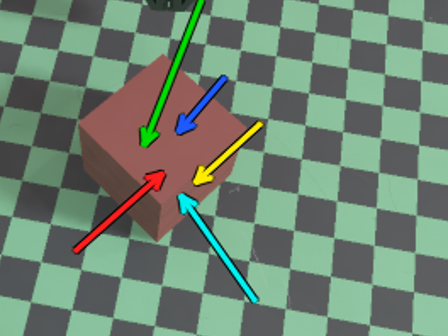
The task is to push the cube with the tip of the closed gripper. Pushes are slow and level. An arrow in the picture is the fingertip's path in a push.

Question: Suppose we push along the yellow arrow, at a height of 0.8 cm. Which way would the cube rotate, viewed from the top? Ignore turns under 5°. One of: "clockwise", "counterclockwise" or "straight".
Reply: clockwise
